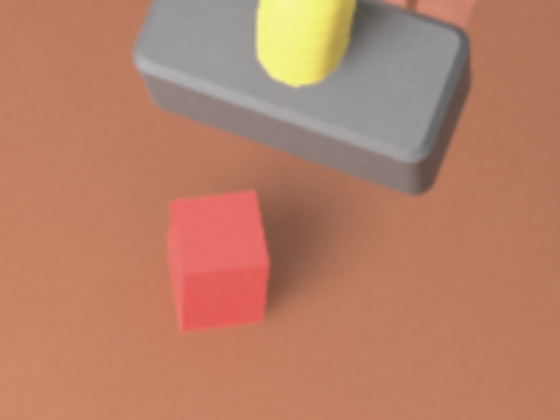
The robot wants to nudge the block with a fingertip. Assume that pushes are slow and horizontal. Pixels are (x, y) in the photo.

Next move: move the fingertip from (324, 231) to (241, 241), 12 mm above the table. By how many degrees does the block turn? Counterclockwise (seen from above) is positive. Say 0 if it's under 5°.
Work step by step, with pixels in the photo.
In the photo, it goes mostly left.
The center of mass is at (217, 262). Projected to the push's height, it's at (217, 267).
The push's line passes above the center of mass.
Pushing left, above the center of mass, turns it counterclockwise.
Answer: 33
